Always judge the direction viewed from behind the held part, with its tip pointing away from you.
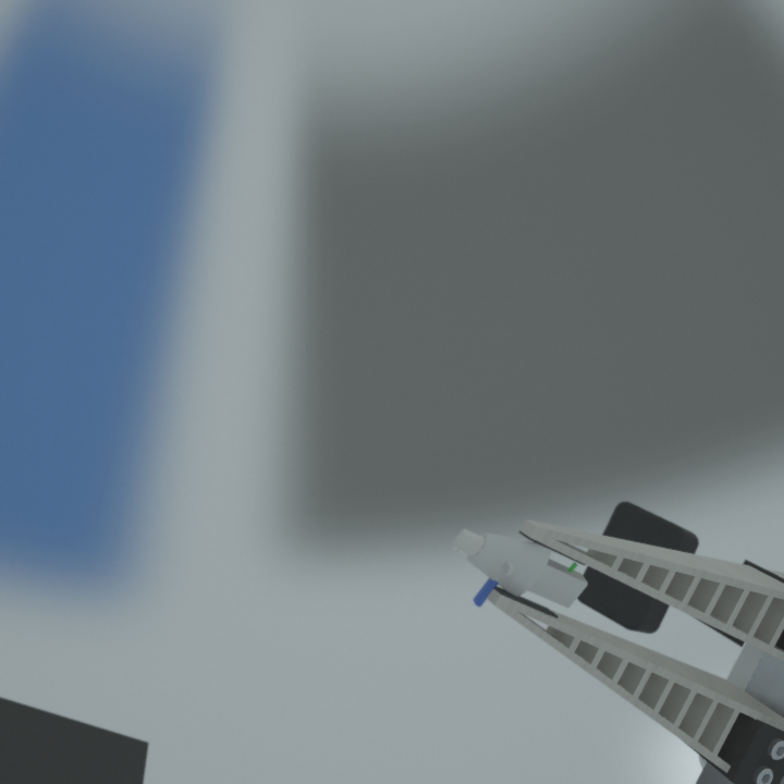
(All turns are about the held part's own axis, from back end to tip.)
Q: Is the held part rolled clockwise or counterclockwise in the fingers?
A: Counterclockwise
